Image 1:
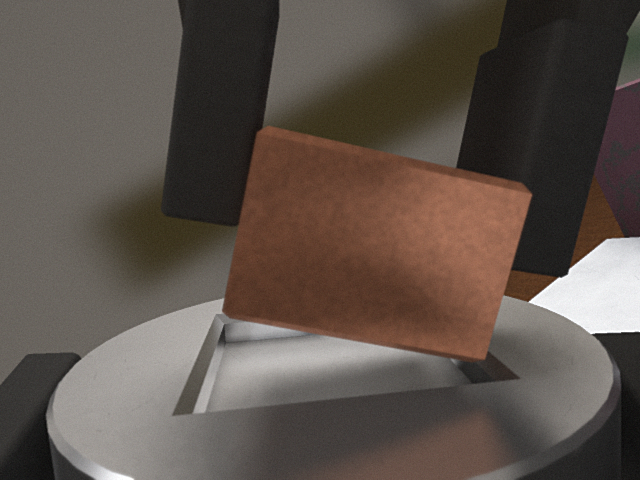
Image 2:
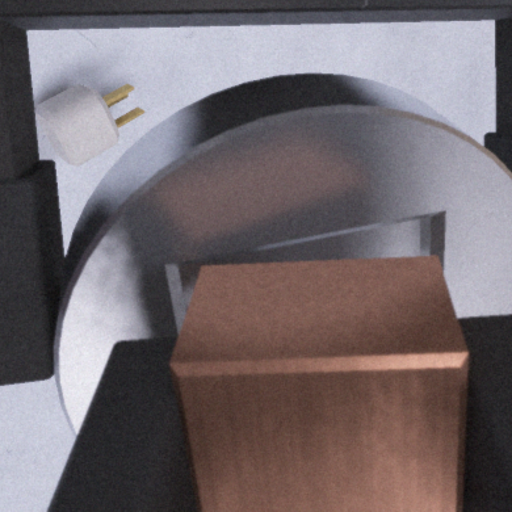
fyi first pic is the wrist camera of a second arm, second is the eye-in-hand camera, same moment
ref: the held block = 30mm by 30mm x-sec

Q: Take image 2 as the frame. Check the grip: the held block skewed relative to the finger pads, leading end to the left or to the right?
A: Right

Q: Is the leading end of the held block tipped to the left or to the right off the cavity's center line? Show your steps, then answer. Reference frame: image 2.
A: Leading end at (325, 352)
20 mm back along its center line: (325, 468)
If it were straight, that would be at (376, 467)
The difference has a component of 46.9 px to the left
At about 9.14 px/mm, that's 46.9 / 9.14 = 5.1 mm
Its tail end leans asin(5.1 / 20) = 15° that way, so its leading end points to the right
So: Right

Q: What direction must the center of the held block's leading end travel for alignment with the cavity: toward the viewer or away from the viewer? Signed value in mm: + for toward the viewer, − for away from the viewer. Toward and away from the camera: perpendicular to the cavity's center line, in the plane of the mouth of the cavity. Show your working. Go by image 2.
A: Image 2: leading end at (325, 352), cavity at (319, 349)
Image 1: leading end at (339, 302), cavity at (332, 338)
Let g be the gap along the axis, d the offset away from image 2's camera, and s the offset to the right in image 2
s ≈ 0.6 mm
In image 2 it looks 0.6 mm out along the axis: 0.68 g + 0.74 d = 0.6
In image 1 it looks 4.9 mm out along the axis: 0.94 g + 0.31 d - 0.11 s = 4.9
Solving: g = 7.2 mm, d = -5.8 mm
So: -5.8

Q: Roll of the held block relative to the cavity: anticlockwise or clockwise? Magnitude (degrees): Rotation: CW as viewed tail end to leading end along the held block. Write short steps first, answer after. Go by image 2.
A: Across its leading end, its midline runs from (223, 355) to (428, 348)
Matched to the cavity, that would run from (223, 356) to (428, 347)
So it's rolled about 0°
So: 0 degrees

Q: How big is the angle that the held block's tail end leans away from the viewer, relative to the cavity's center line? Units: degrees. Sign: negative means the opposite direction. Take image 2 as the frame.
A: -7

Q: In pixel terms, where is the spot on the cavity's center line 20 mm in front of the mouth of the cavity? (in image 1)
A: (322, 208)

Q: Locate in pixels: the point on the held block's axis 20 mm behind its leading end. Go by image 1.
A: (372, 161)

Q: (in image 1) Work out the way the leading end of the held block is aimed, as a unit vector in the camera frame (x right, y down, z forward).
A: [-0.21, 0.96, 0.15]

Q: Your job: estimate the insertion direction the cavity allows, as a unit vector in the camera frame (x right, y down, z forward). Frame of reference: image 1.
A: [0.07, 0.99, 0.12]

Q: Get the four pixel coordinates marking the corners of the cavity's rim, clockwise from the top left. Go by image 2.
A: (178, 272), (435, 221), (430, 410), (214, 466)

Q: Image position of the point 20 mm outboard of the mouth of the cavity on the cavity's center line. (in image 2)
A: (364, 452)

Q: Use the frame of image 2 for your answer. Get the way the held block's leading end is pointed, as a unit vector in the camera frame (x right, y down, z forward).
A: [0.03, -0.40, 0.91]

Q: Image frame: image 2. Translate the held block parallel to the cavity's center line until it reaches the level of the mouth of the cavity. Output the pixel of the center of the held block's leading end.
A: (311, 320)

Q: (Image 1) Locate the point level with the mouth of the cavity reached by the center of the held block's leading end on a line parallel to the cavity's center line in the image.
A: (343, 351)

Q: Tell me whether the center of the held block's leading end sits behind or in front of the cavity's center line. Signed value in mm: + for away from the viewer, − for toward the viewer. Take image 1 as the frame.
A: -5.7

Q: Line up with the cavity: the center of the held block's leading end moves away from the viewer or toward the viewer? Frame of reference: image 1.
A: Away

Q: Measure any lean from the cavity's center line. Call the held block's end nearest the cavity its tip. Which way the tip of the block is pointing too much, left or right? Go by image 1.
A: It points too much to the left.

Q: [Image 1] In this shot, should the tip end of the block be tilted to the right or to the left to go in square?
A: It should be tilted to the right.
